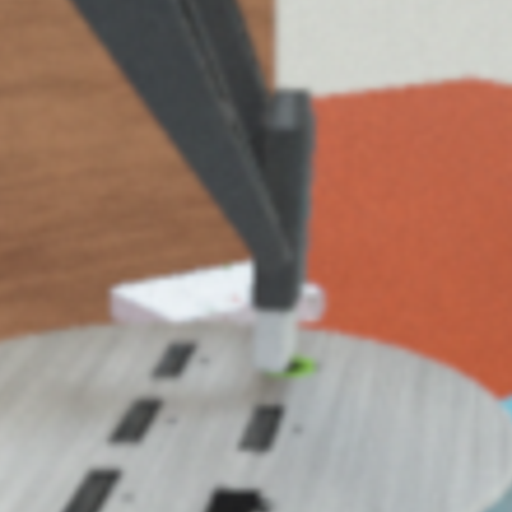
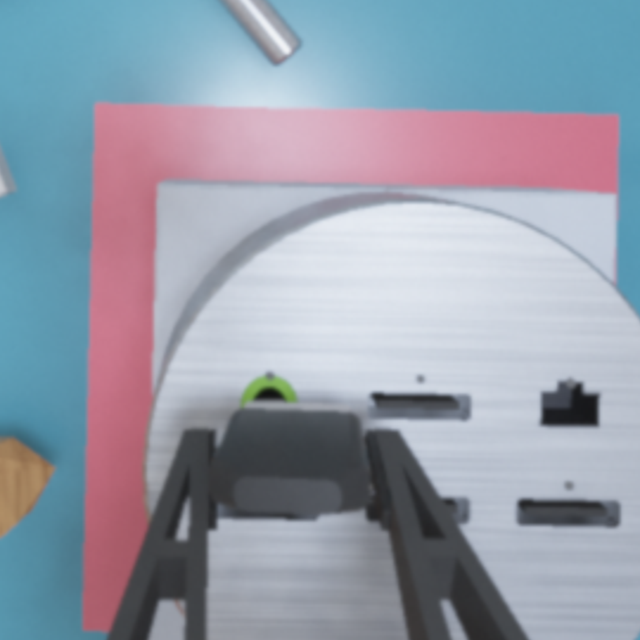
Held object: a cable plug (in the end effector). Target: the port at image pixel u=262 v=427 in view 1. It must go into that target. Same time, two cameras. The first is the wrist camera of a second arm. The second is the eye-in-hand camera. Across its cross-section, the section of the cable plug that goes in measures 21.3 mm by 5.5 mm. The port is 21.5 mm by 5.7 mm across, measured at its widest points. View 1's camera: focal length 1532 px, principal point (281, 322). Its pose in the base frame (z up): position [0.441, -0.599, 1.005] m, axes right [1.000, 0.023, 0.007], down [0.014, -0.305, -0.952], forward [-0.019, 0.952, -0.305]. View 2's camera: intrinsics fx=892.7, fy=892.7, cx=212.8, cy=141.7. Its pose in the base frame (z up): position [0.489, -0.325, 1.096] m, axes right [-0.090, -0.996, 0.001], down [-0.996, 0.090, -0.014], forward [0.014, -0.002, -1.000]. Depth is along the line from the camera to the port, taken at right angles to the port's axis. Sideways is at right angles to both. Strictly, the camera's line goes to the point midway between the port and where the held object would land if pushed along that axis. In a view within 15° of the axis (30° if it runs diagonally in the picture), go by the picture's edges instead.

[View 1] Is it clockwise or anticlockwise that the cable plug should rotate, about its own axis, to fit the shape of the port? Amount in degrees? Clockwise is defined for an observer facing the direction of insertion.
1° clockwise

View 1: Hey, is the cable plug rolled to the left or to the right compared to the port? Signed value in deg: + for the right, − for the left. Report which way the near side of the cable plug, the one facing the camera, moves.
1

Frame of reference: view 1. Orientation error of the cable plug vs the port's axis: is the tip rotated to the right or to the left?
left

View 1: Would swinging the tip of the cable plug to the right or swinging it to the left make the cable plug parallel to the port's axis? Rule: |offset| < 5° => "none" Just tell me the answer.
none

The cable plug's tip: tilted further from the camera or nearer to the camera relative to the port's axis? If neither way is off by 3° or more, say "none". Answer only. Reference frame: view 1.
nearer

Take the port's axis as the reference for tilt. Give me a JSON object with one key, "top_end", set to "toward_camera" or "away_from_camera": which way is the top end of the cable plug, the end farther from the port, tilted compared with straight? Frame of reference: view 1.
{"top_end": "away_from_camera"}

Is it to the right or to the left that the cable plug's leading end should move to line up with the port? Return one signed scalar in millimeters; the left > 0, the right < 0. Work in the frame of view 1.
2.0

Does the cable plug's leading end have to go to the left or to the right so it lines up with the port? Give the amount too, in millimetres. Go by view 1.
2.0 mm left

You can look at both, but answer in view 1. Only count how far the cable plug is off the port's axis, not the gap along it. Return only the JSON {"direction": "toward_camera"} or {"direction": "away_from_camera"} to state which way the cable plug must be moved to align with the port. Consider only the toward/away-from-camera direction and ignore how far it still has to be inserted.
{"direction": "toward_camera"}

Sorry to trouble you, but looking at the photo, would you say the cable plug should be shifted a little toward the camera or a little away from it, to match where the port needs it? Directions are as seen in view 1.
toward
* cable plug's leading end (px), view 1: (274, 358)
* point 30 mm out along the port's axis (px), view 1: (262, 252)
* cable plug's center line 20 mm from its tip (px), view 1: (281, 249)
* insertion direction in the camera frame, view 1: [-0.01, 0.95, 0.30]
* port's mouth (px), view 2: (419, 406)
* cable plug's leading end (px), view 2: (297, 416)
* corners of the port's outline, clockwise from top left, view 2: (367, 391), (472, 393), (471, 421), (367, 419)
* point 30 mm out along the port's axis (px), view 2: (460, 455)
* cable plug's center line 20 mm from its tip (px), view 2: (293, 443)
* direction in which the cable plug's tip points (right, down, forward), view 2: [0.12, 0.06, 0.99]
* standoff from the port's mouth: 3.3 mm
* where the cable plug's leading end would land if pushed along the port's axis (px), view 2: (295, 411)
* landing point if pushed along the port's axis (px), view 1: (274, 375)

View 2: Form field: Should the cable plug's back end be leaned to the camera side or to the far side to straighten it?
The back end should be leaned 6° to the far side.
